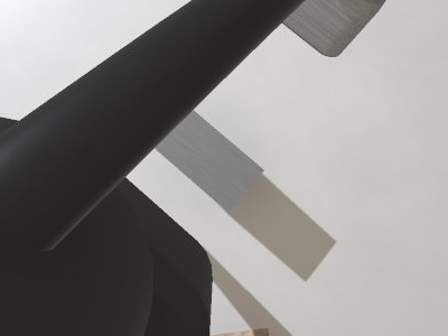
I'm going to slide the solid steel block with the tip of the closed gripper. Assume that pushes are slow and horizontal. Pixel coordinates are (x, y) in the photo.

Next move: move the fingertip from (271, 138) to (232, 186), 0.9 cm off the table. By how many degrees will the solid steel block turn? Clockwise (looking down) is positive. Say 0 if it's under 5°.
33
